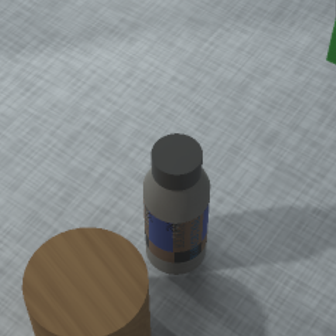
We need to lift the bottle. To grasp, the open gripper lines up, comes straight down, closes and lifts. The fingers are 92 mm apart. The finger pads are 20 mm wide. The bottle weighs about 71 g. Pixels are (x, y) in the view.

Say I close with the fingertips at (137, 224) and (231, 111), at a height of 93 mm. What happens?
It's held firmly, and lifts cleanly.
